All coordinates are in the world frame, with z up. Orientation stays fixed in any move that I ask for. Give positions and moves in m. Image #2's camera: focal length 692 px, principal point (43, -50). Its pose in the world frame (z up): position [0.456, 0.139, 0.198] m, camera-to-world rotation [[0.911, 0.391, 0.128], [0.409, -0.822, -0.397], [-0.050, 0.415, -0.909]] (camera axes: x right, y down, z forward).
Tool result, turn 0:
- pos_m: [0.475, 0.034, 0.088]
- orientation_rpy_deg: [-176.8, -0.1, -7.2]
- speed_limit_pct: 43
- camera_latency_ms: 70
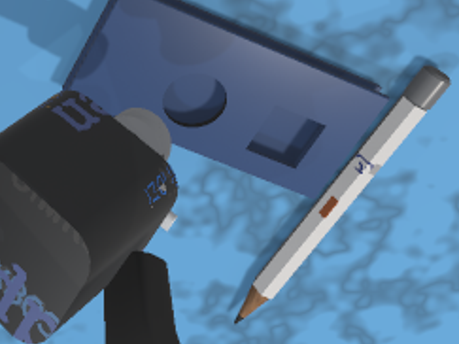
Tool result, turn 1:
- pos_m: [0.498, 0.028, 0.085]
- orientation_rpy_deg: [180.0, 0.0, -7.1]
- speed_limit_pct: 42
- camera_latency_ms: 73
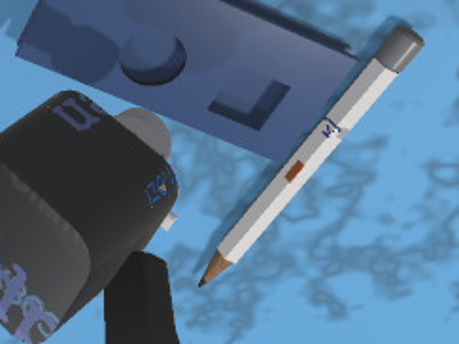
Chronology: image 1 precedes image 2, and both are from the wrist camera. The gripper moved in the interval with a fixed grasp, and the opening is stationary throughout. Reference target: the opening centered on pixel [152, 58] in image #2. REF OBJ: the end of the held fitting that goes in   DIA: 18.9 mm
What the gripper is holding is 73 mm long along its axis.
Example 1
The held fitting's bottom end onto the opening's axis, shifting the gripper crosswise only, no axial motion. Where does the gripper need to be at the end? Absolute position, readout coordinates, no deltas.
[0.498, 0.040, 0.085]
